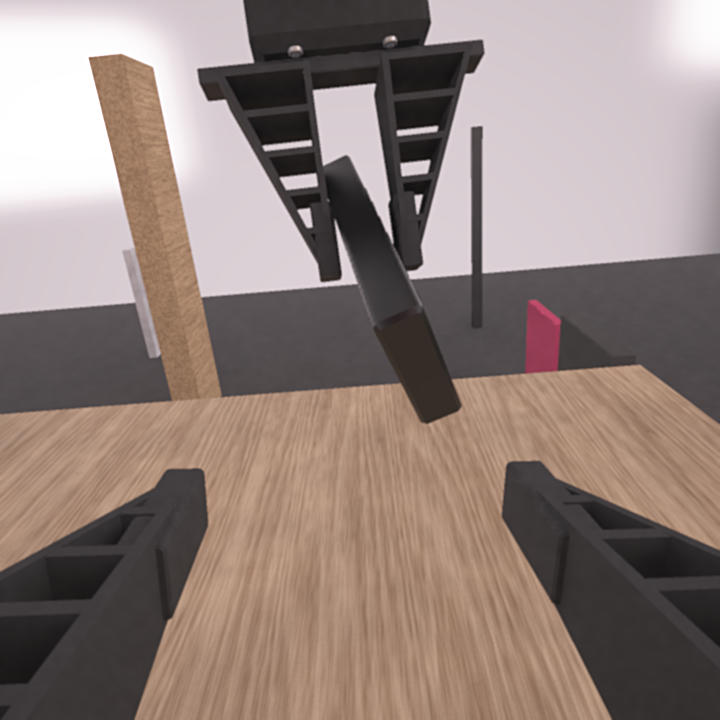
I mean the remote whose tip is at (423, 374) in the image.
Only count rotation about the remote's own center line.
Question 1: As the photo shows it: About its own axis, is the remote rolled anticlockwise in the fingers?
Yes

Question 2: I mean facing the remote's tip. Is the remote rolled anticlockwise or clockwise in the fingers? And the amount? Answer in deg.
18 degrees anticlockwise

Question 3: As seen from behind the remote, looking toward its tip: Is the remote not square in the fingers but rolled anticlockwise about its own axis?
No
